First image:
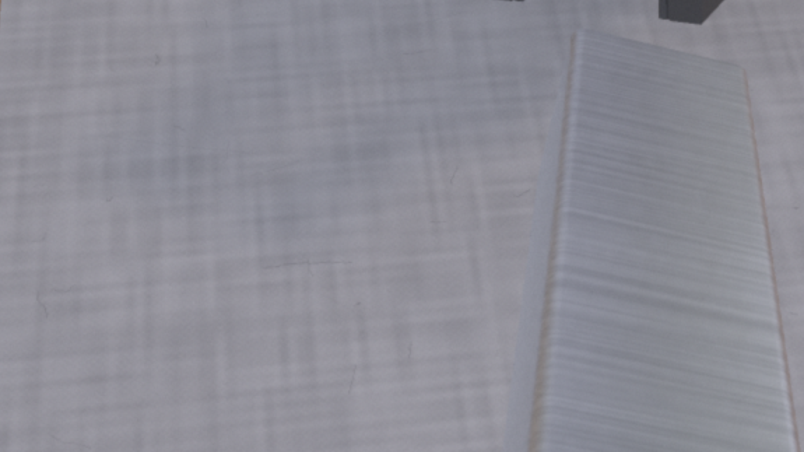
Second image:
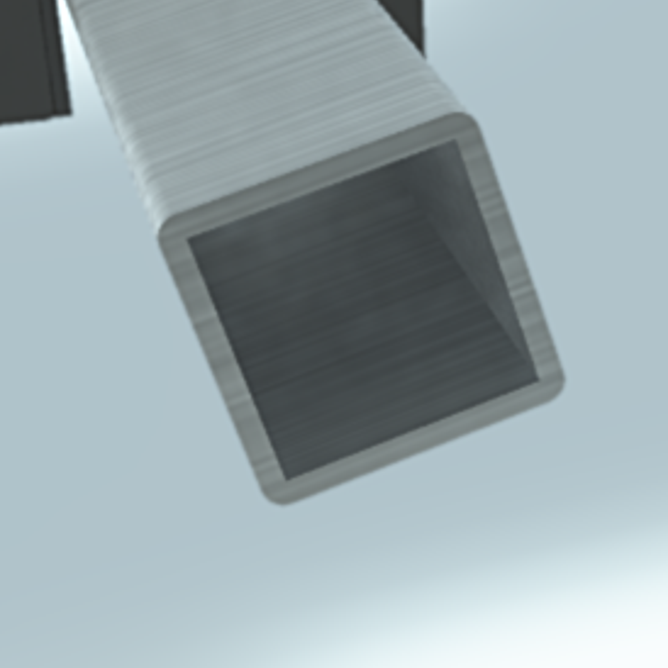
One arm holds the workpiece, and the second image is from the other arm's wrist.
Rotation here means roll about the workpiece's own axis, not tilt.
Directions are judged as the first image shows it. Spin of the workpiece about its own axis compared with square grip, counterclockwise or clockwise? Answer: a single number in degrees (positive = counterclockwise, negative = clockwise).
-14
